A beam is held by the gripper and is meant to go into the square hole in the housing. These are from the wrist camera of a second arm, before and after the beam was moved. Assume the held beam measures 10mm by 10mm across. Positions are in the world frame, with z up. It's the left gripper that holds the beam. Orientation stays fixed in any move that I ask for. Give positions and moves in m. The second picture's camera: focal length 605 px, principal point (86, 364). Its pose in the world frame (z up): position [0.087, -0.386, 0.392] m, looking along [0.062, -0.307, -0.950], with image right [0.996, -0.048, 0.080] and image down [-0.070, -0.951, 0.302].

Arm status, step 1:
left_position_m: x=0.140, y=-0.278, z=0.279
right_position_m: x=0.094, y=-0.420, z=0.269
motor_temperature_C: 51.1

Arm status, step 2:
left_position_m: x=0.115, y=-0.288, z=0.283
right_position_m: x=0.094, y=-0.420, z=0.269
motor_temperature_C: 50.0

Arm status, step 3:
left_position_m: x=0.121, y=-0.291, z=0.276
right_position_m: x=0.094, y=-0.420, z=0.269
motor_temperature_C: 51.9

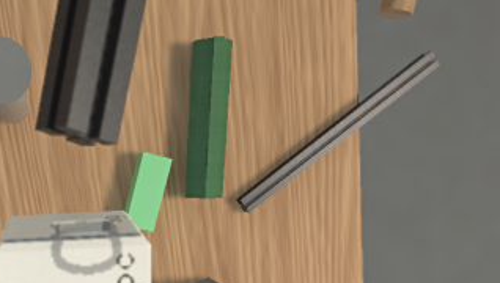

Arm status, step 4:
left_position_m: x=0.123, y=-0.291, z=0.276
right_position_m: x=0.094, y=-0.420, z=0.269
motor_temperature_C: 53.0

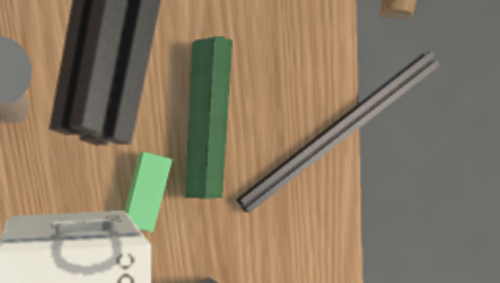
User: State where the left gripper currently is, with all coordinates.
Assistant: x=0.123, y=-0.291, z=0.276
